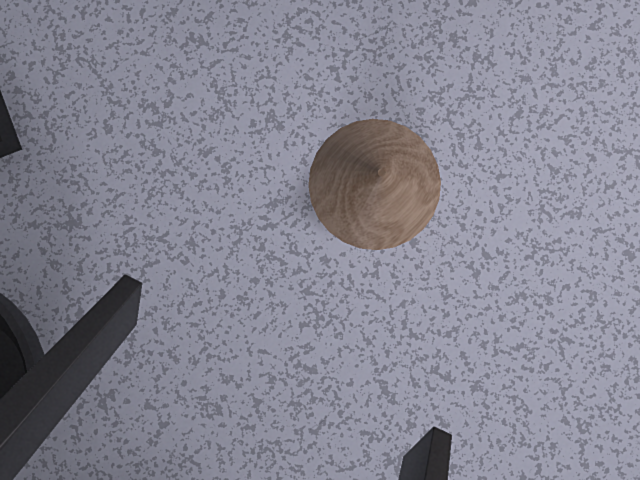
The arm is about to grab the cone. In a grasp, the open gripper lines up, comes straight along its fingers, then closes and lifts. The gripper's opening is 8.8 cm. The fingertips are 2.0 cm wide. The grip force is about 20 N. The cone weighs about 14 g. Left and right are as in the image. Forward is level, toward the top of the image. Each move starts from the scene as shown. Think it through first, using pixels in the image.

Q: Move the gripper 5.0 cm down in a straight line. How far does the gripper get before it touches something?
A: Path of the gripper's tip: (277, 373) to (288, 348)
Height above the table: 7.2 cm to 2.2 cm
Nothing is in the way.
Answer: All the way

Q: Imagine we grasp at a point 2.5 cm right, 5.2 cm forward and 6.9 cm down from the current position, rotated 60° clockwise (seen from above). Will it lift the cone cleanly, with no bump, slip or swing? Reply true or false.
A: Open fingertips: (342, 113) and (359, 321)
Their height above the table: 0.2 cm
Way in: a finger hits the table at (333, 335).
Answer: false
